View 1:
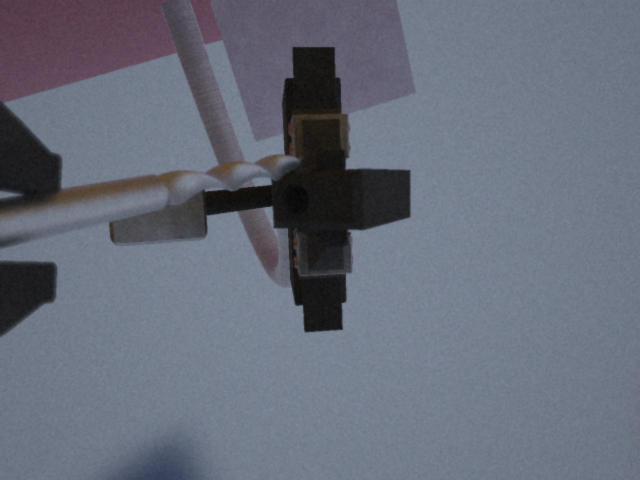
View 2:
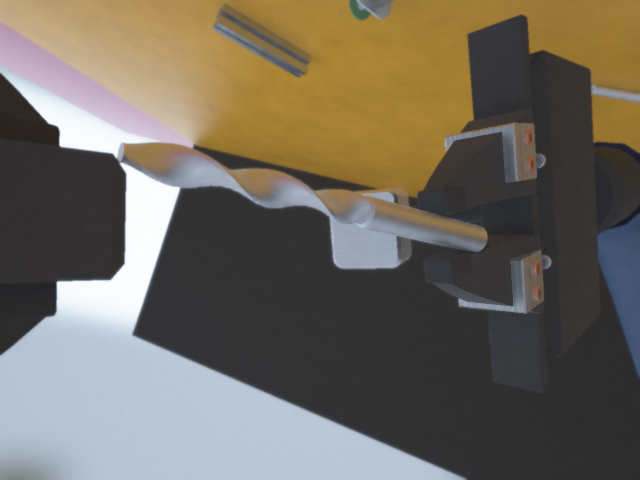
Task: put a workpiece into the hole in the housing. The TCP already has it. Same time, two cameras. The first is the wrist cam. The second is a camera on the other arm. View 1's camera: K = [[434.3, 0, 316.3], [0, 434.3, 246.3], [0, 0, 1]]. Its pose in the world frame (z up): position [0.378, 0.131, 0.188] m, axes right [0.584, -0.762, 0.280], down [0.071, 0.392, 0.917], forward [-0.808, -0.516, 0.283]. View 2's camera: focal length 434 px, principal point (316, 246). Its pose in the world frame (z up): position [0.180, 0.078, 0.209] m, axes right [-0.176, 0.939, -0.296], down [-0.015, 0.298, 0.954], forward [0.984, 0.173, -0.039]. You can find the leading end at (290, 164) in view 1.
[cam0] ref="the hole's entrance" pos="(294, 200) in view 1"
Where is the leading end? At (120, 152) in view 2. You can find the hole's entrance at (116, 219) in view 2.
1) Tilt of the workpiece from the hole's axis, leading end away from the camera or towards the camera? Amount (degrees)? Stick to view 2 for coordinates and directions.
Away, 3°
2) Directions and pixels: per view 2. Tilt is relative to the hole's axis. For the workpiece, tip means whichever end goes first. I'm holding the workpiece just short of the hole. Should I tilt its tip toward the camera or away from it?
Toward the camera.
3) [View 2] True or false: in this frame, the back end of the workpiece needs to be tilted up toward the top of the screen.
True
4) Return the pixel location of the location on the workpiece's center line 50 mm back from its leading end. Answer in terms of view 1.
(168, 189)
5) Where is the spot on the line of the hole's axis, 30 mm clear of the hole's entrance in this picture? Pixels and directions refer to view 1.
(234, 205)
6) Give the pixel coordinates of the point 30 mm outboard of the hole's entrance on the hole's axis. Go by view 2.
(272, 226)
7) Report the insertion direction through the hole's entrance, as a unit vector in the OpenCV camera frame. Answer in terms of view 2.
[-0.82, -0.02, -0.57]
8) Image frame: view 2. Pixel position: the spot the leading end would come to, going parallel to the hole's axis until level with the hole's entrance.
(117, 151)
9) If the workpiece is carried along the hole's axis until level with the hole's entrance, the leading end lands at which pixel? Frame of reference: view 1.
(291, 164)
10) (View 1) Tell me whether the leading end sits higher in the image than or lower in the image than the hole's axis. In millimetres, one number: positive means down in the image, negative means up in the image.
-11
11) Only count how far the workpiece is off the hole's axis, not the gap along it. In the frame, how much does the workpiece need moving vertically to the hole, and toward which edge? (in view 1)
11 mm, toward the bottom edge
